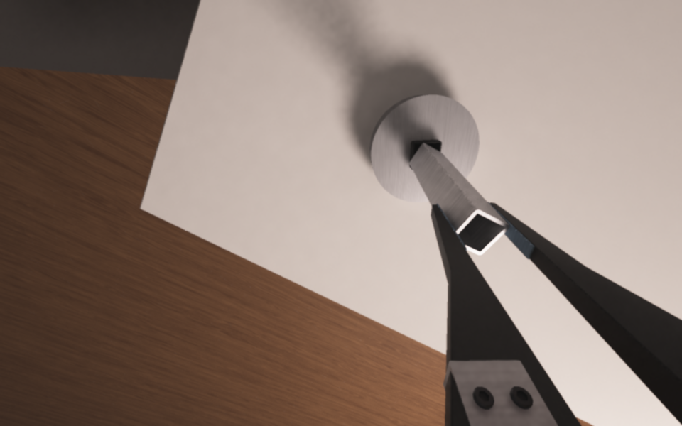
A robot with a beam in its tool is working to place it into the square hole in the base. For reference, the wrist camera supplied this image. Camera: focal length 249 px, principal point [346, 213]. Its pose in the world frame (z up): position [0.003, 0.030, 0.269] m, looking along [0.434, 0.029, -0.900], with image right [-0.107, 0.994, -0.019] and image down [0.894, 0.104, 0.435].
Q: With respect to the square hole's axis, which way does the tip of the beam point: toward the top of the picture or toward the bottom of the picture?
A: up
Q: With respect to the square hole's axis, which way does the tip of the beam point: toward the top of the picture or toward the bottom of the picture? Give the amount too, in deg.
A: up, 6 degrees
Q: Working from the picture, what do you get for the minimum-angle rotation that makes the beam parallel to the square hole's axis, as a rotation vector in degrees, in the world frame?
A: [0, -6, 0]
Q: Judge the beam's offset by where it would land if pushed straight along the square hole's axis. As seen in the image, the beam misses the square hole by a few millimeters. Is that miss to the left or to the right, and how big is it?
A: To the left, 2.6 mm
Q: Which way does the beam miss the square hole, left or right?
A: left
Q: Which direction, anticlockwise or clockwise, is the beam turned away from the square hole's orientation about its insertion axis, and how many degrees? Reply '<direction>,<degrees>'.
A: clockwise,30
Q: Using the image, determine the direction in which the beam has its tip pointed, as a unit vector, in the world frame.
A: [-0.10, 0.00, -0.99]
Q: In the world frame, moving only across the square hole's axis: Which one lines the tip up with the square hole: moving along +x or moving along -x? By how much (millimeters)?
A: -x, 0.7 mm
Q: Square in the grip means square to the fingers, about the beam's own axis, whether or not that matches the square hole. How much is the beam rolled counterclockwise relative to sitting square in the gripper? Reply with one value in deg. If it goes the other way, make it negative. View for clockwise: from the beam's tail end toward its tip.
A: -30
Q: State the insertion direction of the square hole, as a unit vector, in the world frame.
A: [0.00, 0.00, -1.00]
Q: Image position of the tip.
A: [425, 158]
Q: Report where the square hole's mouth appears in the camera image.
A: [426, 156]
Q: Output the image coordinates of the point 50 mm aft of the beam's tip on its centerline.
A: [444, 184]
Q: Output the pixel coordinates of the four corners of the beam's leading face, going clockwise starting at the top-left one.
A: [423, 142], [443, 153], [428, 174], [408, 163]
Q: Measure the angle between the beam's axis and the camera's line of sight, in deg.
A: 24 degrees
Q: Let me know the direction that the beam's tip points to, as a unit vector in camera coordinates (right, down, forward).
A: [0.03, -0.52, 0.85]
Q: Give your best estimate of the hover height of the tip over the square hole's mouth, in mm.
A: 8.1 mm
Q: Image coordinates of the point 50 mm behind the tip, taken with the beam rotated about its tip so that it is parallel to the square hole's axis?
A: [446, 177]
